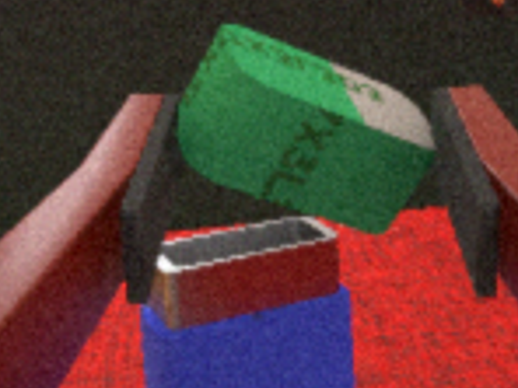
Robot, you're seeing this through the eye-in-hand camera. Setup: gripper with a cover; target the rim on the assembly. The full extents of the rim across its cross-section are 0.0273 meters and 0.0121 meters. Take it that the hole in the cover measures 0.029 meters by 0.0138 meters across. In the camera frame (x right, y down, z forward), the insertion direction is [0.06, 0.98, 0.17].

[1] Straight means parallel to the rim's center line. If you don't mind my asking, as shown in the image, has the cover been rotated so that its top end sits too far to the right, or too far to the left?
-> Its top end sits 31.0° too far to the right.
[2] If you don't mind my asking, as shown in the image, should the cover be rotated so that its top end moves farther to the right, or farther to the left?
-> Its top end should move 31.0° farther to the left.
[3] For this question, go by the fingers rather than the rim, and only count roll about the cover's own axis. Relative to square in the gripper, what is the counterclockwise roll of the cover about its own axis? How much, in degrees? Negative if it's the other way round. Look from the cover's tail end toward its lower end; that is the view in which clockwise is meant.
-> 15.9
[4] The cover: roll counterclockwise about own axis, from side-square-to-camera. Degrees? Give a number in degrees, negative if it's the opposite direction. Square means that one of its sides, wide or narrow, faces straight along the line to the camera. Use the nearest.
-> 28.3
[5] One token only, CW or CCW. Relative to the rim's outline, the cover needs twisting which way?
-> CCW
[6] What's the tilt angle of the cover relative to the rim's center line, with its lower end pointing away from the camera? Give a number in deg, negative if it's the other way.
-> 12.2
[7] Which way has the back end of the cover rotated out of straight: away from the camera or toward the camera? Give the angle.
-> Toward the camera, 12.2°
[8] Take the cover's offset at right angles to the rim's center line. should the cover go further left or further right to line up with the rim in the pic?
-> further left
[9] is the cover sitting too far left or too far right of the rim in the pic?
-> too far right
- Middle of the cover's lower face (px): [280, 173]
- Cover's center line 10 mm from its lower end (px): [313, 118]
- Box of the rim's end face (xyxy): [141, 214, 342, 273]
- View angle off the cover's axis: 66.8°
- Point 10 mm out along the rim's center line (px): [237, 176]
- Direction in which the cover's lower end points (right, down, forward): [-0.47, 0.83, 0.31]
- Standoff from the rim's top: 10.3 mm
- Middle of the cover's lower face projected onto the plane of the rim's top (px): [284, 241]
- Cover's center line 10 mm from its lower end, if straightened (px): [276, 106]
